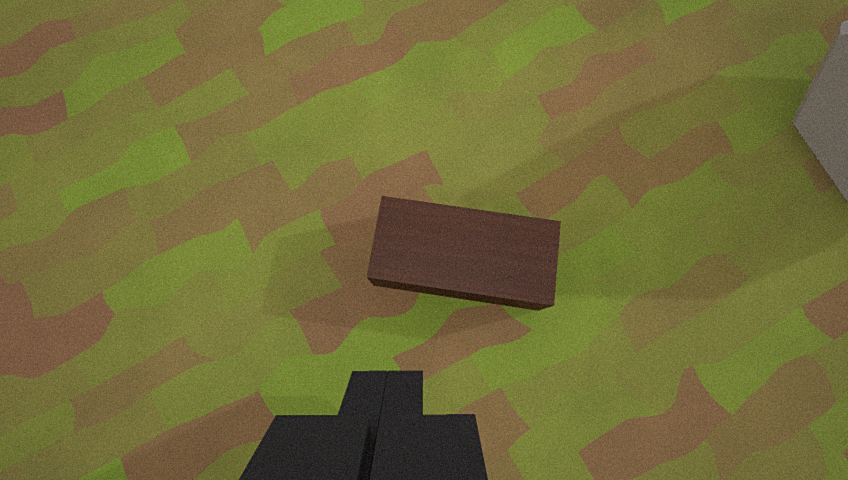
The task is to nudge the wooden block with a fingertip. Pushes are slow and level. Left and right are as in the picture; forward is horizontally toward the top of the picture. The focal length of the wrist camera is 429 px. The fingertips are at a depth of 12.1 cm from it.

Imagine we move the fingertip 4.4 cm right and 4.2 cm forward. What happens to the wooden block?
It slides, and turns counterclockwise by about 30° (seen from above).

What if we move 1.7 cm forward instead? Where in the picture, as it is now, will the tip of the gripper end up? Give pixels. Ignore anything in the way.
(389, 334)

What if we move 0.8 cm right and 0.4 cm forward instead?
(417, 381)

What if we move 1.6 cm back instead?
(387, 457)
